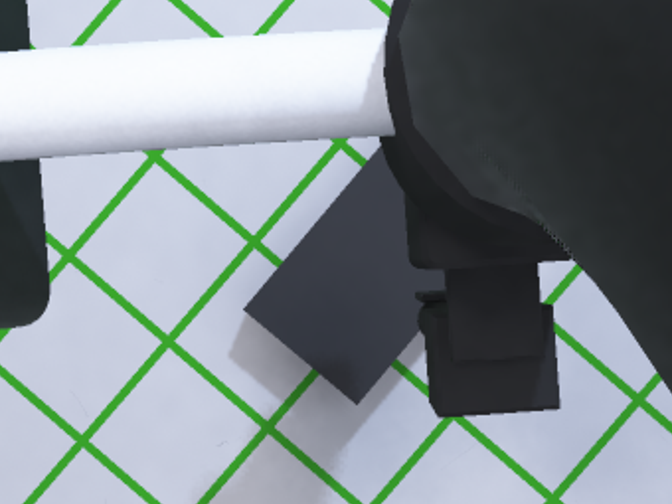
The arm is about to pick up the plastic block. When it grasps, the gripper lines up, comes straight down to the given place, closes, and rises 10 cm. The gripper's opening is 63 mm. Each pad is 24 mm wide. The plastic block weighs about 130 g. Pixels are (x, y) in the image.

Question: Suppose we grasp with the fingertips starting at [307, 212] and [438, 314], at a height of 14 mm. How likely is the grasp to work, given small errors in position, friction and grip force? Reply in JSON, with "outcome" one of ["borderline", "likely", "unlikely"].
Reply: {"outcome": "likely"}
